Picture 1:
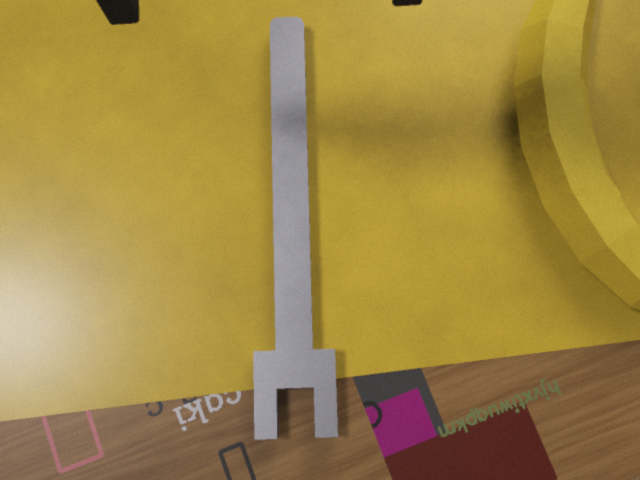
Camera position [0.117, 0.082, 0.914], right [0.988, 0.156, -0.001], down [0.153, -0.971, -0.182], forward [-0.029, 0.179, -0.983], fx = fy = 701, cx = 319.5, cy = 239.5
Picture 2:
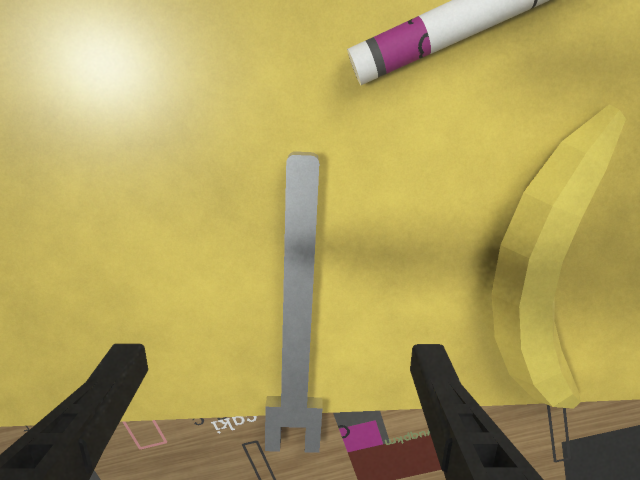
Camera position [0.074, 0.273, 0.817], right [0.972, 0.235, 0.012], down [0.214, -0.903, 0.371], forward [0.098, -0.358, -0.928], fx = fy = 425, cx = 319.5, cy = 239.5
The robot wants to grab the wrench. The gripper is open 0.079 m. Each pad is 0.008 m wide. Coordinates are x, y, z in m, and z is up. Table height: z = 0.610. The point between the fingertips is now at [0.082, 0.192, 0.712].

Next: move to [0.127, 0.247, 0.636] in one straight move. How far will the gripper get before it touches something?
All the way

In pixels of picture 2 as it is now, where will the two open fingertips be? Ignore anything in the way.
[329, 163] and [512, 165]
